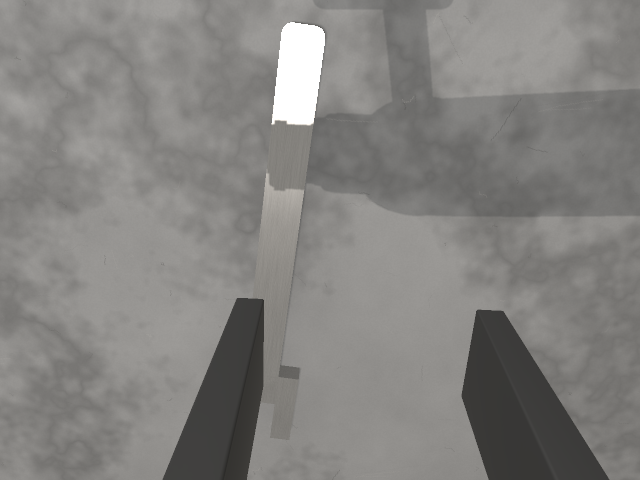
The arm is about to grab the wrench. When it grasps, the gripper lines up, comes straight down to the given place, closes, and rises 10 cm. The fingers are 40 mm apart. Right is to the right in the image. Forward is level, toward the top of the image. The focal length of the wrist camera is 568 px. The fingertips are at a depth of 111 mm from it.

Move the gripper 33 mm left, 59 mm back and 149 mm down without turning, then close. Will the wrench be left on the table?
No.

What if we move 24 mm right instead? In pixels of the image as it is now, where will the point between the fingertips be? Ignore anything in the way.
[489, 351]

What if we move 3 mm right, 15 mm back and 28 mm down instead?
[370, 337]

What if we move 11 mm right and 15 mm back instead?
[417, 413]
